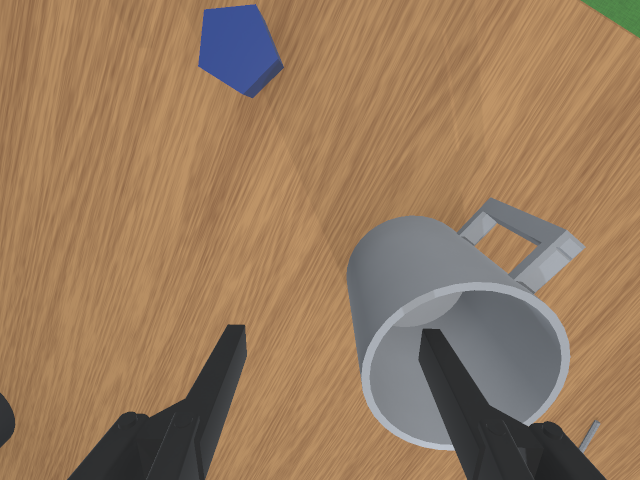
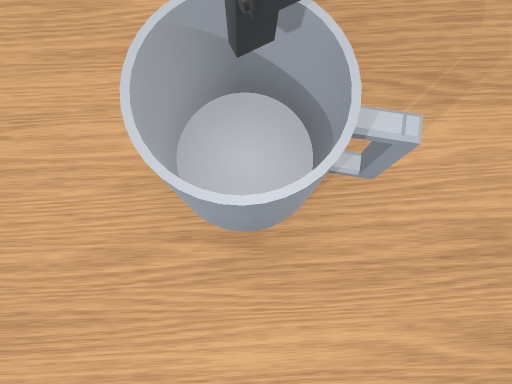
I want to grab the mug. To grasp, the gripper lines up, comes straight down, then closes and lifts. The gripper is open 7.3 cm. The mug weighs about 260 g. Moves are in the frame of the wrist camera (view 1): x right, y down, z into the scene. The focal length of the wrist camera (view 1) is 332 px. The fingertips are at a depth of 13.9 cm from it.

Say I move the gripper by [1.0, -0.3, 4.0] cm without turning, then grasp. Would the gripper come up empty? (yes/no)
no
